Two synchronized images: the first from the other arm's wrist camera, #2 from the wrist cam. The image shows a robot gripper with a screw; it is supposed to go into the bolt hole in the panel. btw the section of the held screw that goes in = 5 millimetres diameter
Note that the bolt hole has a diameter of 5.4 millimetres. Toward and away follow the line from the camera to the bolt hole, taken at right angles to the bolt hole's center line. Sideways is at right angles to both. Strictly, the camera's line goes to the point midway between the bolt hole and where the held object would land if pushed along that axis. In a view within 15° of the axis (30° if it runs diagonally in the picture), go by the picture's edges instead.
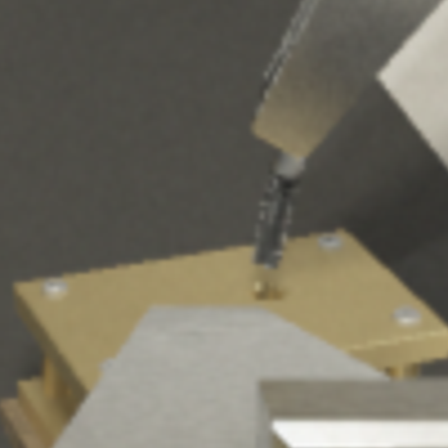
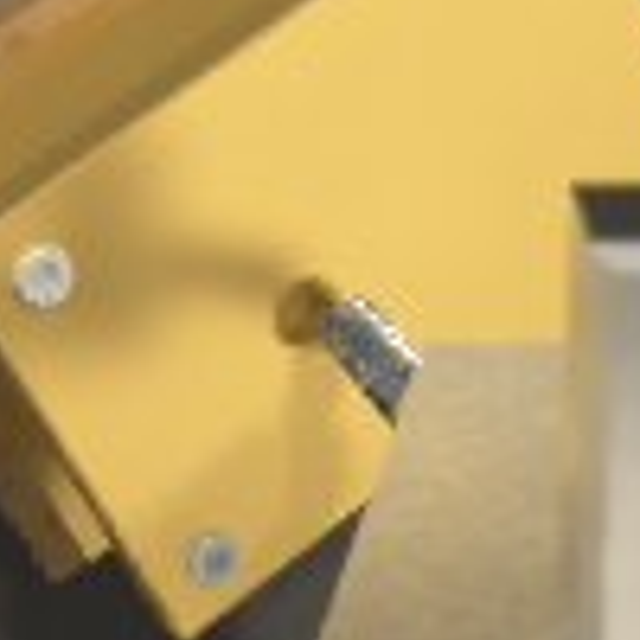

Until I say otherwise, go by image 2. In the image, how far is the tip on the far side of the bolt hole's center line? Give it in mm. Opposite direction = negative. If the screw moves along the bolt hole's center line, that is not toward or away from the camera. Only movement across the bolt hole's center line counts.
0.1
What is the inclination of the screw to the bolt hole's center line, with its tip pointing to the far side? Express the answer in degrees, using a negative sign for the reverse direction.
4.3
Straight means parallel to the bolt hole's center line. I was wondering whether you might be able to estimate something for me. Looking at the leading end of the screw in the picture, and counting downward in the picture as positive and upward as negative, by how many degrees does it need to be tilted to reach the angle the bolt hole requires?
+10.3°
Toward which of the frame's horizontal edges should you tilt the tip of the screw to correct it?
Toward the bottom edge
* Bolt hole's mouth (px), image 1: (268, 292)
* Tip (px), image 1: (265, 264)
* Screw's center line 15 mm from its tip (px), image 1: (284, 177)
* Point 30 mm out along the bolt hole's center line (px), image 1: (274, 121)
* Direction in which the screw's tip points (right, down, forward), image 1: [-0.16, 0.87, 0.46]
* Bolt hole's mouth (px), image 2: (308, 316)
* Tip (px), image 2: (349, 324)
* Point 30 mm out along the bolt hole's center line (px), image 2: (512, 438)
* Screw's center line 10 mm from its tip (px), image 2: (395, 379)
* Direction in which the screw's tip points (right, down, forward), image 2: [-0.34, -0.41, 0.85]
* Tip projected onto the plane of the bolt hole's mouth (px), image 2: (315, 305)
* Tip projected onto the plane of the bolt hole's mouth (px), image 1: (264, 294)
